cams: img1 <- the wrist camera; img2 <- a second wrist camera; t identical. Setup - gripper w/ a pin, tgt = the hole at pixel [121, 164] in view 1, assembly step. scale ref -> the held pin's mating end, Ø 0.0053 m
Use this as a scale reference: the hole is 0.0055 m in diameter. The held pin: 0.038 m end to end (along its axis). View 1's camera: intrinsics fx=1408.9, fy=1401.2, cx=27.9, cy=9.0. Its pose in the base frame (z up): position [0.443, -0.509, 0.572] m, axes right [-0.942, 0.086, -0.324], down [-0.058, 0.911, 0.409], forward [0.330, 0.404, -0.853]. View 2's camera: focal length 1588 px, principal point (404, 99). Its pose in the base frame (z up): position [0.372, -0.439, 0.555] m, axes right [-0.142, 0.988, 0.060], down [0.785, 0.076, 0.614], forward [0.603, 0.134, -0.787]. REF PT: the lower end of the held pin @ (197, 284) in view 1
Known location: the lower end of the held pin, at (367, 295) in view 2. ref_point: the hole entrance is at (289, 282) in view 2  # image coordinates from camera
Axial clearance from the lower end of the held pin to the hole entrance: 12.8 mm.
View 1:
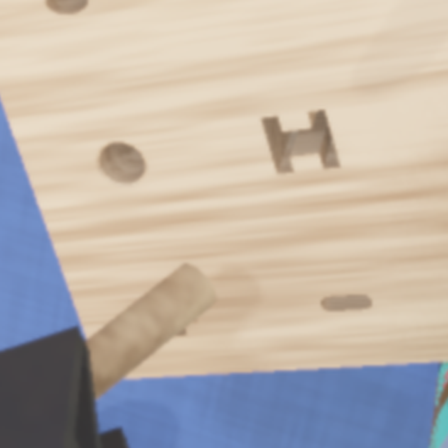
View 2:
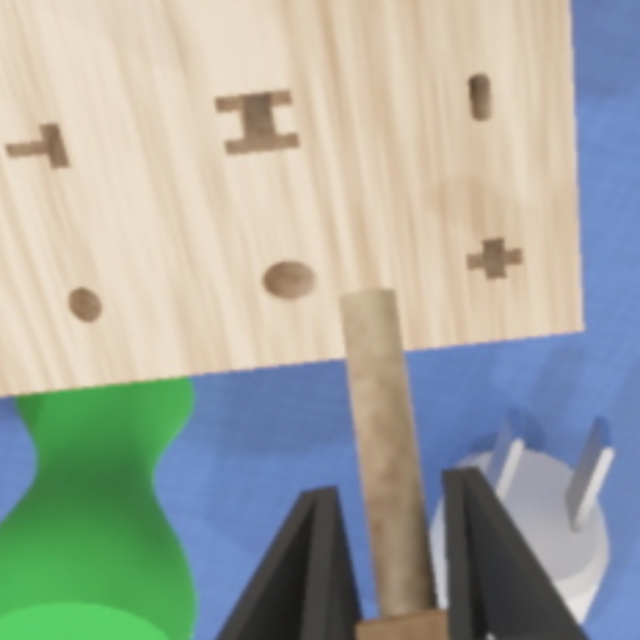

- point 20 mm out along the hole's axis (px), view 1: (69, 263)
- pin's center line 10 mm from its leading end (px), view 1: (129, 339)
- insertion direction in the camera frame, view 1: [0.32, -0.41, 0.85]
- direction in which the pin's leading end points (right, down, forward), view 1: [0.75, -0.46, 0.48]
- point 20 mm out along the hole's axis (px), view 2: (290, 437)
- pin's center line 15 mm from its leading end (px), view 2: (389, 462)
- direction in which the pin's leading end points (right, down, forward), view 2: [-0.14, -0.94, 0.32]
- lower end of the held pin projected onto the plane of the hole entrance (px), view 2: (361, 201)
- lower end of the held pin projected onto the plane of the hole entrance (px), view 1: (223, 219)
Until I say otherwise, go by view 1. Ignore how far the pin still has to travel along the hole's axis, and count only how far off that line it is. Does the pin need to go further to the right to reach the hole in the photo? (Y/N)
N
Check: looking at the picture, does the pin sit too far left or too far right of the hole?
Too far right
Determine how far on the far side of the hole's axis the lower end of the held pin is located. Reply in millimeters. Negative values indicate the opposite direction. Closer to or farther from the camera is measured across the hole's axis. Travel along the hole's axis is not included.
0.9
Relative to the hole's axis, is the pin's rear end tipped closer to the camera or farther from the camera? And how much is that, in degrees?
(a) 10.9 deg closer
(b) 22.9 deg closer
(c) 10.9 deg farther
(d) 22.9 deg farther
d
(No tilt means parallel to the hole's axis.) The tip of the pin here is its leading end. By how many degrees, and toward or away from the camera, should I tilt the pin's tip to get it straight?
22.9 degrees, away from the camera.
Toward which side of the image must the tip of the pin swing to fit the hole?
Left
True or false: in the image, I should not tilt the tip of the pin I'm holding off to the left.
False
